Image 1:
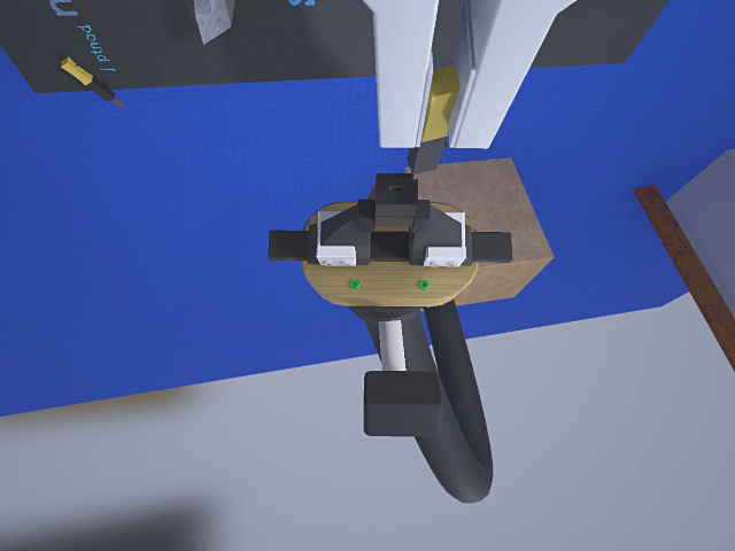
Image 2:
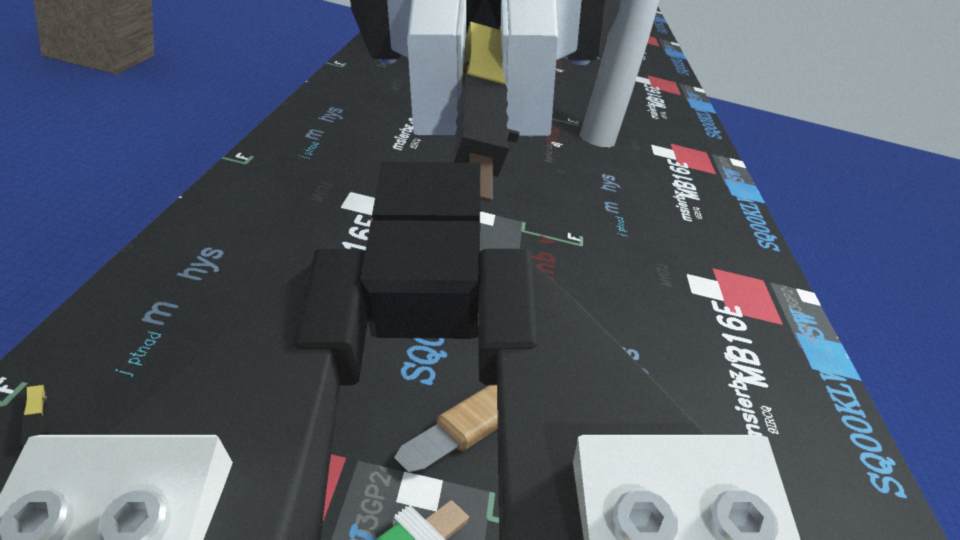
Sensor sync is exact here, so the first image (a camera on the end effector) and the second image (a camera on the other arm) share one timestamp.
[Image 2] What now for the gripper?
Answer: Roll the grasped fitting 16 deg clockwise, as seen from its back end. Move the grasped fitting 7.2 mm to the left and 2.7 mm nearer to the camera. Then slide it straight in.
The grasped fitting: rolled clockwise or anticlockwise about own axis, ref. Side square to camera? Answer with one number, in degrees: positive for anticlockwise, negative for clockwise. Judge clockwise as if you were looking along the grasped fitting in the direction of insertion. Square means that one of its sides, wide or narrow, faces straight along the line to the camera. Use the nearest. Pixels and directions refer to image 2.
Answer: 15
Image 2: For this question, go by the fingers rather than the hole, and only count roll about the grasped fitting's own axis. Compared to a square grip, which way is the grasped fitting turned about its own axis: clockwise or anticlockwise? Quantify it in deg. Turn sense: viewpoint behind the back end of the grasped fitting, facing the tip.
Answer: Anticlockwise, 16 deg
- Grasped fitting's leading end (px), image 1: (418, 177)
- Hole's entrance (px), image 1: (396, 188)
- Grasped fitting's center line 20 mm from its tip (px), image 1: (425, 147)
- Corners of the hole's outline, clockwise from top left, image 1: (390, 186), (403, 186), (403, 190), (390, 190)
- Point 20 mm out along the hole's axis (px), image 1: (401, 160)
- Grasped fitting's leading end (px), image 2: (479, 198)
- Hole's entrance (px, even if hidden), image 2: (432, 192)
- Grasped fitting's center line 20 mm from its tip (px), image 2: (481, 123)
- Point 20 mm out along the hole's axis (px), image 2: (439, 115)
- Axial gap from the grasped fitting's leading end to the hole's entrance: 2.3 mm
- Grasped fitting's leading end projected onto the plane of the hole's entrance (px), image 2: (479, 208)
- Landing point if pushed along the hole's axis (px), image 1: (417, 180)
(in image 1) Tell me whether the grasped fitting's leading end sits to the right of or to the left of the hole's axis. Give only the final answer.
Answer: Right
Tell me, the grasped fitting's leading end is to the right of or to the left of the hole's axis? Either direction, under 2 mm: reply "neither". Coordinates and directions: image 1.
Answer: Right
